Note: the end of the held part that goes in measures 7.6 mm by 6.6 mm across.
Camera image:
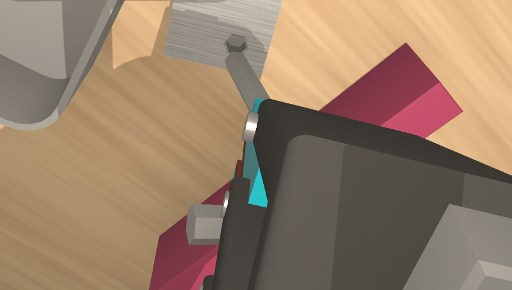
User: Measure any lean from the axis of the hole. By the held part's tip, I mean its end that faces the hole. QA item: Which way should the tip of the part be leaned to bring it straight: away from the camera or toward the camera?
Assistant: The tip should be leaned 4° away from the camera.
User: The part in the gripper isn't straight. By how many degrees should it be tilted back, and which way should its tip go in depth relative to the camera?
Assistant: 4°, tip away from the camera
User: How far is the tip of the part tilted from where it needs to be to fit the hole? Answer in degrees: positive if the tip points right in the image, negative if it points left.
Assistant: -13°
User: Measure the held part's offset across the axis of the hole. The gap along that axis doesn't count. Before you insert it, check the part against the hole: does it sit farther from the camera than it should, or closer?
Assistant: Closer
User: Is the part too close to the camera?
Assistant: Yes.
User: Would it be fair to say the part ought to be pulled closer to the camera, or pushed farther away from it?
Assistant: pushed
